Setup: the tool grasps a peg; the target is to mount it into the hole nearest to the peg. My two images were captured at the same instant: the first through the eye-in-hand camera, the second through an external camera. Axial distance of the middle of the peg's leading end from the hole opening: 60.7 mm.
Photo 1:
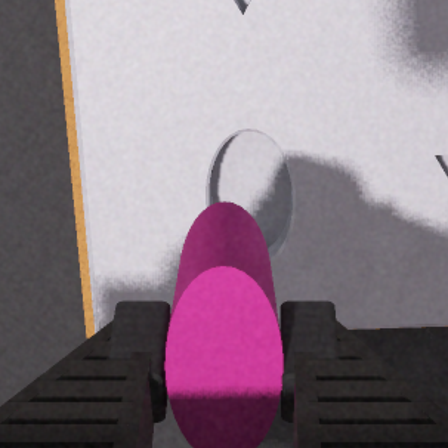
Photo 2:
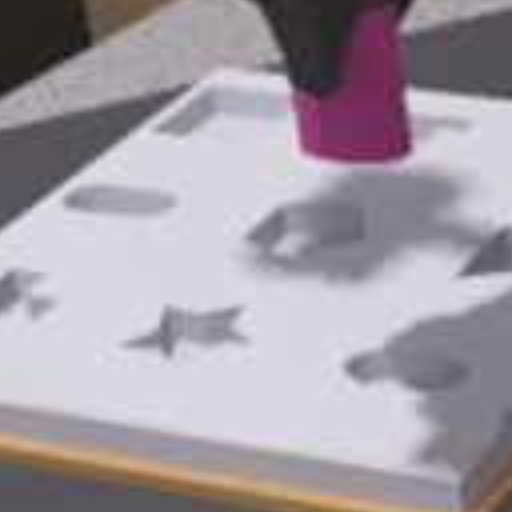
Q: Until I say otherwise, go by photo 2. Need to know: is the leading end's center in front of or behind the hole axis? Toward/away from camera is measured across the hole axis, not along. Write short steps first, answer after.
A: Photo 2: leading end at (356, 149), hole at (405, 367)
Photo 1: leading end at (225, 282), hole at (250, 200)
Let g be the gap along the axis, d the offset away from photo 2's camera, and s the offset to the right in photo 2
s ≈ -3.8 mm
In photo 2 it looks 51.4 mm out along the axis: 0.86 g + 0.51 d = 51.4
In photo 1 it looks -3.5 mm across the axis (right is positive): 0.79 d + 0.61 s = -3.5
Solving: g = 60.7 mm, d = -1.5 mm
=> in front

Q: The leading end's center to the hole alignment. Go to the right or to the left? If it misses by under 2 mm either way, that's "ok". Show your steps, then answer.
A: Leading end at (356, 149), hole at (405, 367)
Gap along the axis ≈ 60.7 mm
Pushed straight in, it lands at (390, 373)
Its miss has a component of 15.7 px to the left
Scale that way ≈ 4.15 px/mm
Offset = 15.7 / 4.15 = 3.8 mm
=> right

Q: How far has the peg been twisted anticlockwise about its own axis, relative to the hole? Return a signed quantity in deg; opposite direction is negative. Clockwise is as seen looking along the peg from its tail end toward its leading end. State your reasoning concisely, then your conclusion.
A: Across its leading end, its midline runs from (304, 143) to (410, 155)
Matched to the hole, that would run from (303, 144) to (411, 154)
So it's rolled about 2° clockwise
=> -2

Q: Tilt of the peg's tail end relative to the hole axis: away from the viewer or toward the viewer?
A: away
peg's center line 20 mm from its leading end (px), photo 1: (224, 324)
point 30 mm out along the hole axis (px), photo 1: (248, 240)
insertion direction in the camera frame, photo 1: [0.00, -0.28, 0.96]
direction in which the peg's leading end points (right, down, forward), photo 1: [-0.04, -0.24, 0.97]
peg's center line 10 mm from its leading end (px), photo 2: (350, 109)
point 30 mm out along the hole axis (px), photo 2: (389, 260)
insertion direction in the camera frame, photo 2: [0.05, 0.87, 0.50]
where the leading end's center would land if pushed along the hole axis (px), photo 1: (236, 190)
